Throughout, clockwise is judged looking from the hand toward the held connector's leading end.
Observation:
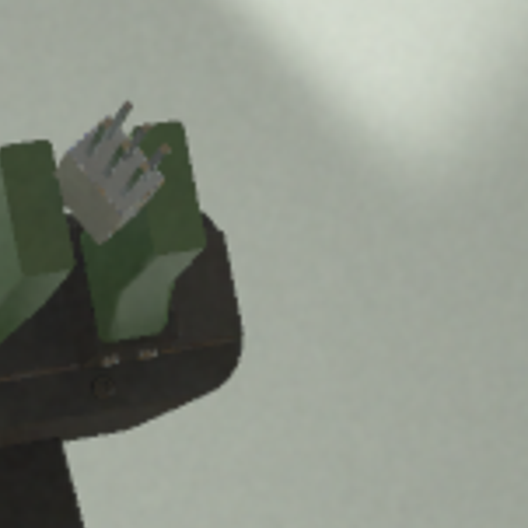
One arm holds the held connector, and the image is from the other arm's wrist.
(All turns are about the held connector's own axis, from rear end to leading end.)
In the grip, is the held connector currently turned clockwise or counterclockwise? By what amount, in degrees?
31 degrees clockwise
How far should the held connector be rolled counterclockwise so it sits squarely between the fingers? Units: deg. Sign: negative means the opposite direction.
31
